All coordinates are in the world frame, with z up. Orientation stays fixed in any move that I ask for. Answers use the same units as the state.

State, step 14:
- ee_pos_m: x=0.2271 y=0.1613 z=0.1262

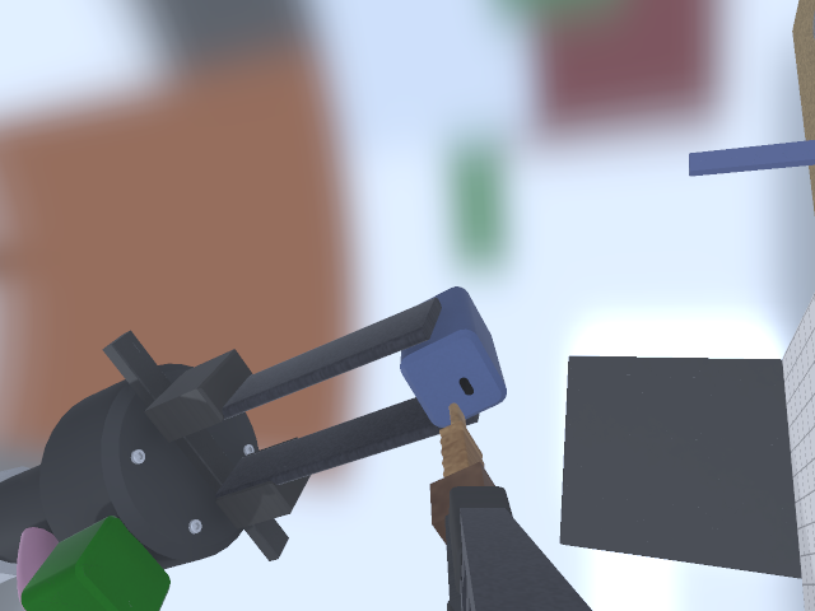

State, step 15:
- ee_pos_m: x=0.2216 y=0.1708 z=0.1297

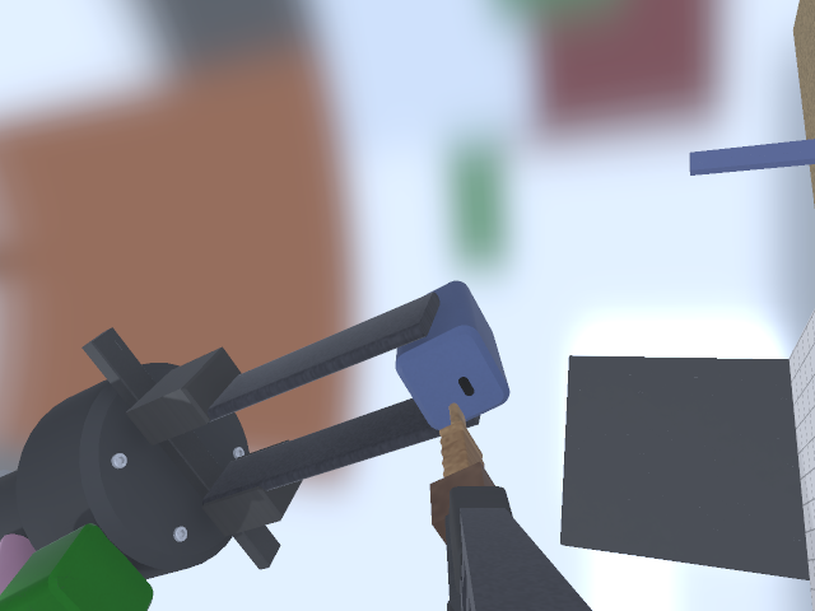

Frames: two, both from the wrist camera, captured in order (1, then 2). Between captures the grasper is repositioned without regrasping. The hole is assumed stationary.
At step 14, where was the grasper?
x=0.2271 y=0.1613 z=0.1262
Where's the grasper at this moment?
x=0.2216 y=0.1708 z=0.1297
